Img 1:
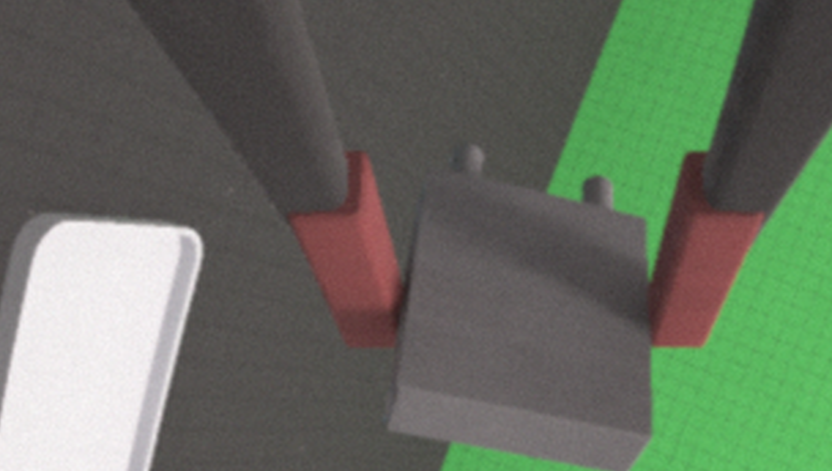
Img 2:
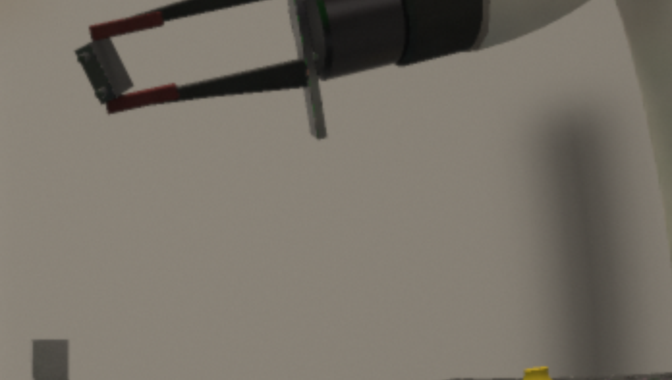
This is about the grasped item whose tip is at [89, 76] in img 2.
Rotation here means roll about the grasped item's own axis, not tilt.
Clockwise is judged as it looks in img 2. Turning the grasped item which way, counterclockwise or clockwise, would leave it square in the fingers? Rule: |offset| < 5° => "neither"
clockwise

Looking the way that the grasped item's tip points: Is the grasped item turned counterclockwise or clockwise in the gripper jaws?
clockwise

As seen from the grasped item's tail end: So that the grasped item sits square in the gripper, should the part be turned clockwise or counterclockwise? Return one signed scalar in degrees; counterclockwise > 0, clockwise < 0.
+16

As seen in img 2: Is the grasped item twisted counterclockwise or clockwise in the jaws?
counterclockwise
